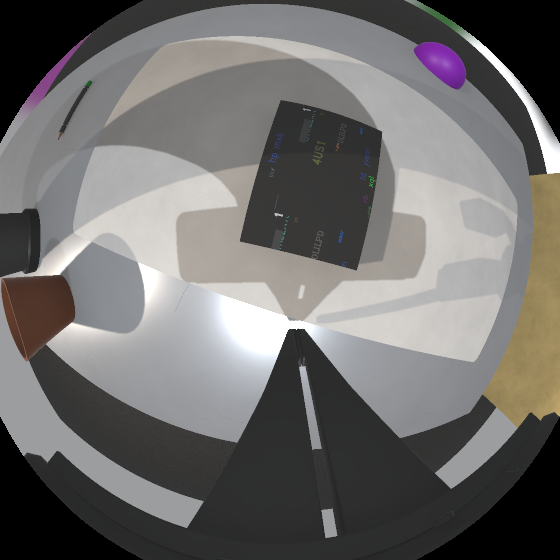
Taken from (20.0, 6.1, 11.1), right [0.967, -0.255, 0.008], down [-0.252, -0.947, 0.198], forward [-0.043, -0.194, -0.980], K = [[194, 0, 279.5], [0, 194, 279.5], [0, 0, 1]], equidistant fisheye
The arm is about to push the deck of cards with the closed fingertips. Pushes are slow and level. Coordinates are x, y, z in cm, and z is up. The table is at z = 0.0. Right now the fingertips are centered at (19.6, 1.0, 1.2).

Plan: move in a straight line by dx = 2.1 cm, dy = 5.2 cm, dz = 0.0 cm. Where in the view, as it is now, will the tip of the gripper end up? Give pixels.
(311, 231)

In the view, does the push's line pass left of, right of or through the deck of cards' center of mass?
Through it

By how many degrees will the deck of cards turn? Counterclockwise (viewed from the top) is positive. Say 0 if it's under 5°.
0

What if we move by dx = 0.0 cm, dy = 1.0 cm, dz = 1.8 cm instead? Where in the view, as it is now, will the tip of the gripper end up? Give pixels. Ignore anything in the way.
(294, 331)

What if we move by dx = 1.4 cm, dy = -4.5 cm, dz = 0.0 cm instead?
(329, 382)

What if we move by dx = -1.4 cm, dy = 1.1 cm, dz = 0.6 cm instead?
(266, 326)

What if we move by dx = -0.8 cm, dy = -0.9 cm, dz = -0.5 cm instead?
(286, 344)
